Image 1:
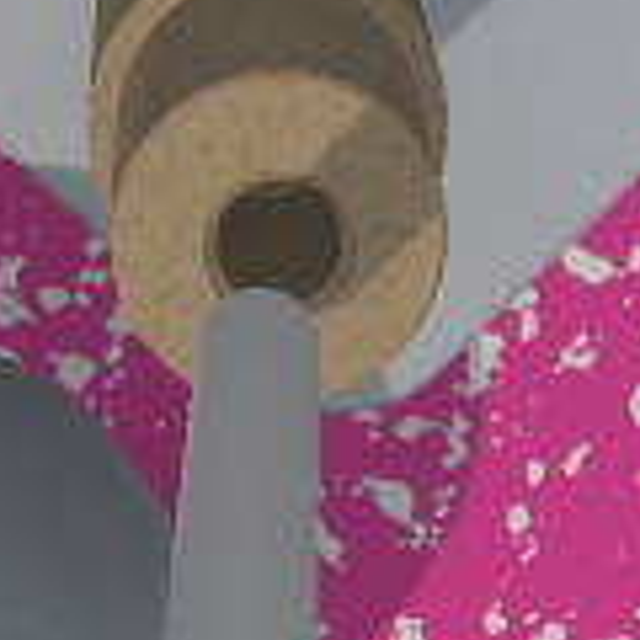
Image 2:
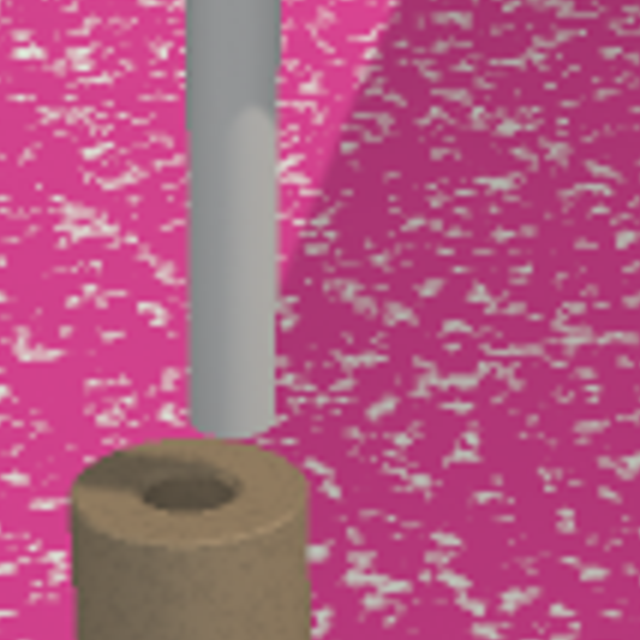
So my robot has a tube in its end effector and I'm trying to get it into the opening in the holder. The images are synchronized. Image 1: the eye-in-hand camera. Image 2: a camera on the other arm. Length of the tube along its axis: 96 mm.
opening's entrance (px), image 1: (279, 248)
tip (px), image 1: (258, 348)
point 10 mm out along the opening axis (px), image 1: (285, 309)
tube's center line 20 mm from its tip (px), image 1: (249, 492)
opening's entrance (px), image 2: (188, 487)
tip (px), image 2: (231, 418)
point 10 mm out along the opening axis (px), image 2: (185, 387)
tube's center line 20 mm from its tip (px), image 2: (232, 214)
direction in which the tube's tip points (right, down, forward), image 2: [0.01, 0.88, 0.48]
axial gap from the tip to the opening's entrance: 6.7 mm
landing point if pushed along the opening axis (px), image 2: (233, 484)
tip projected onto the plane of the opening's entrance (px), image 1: (255, 306)

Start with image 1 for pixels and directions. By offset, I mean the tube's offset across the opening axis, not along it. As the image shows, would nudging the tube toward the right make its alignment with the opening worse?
No

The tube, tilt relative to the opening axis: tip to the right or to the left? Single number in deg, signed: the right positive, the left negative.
3

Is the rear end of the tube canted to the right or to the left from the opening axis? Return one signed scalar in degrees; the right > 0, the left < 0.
-3

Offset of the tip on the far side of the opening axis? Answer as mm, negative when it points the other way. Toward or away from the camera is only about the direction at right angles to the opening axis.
3.6

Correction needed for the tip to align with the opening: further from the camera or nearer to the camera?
nearer
